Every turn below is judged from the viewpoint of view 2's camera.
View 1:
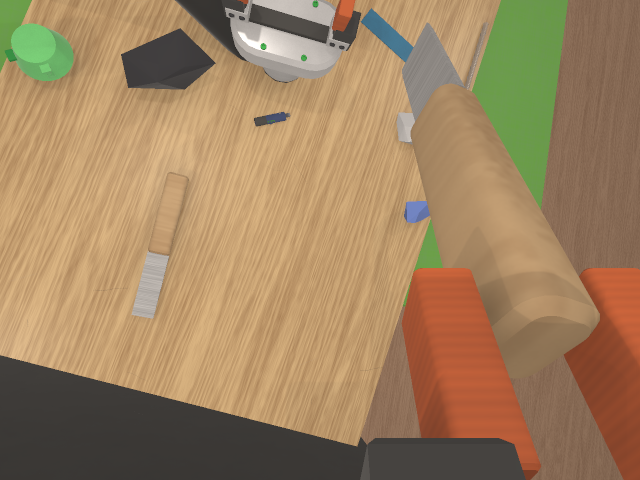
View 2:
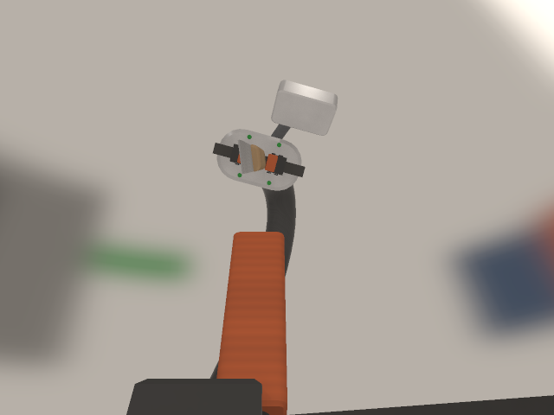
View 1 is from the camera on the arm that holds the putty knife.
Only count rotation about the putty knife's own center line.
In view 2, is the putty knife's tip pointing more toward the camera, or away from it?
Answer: Toward
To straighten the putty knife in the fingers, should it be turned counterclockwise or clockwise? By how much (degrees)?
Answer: Clockwise, 22 degrees
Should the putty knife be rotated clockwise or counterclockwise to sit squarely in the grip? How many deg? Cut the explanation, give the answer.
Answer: Clockwise, 22 degrees
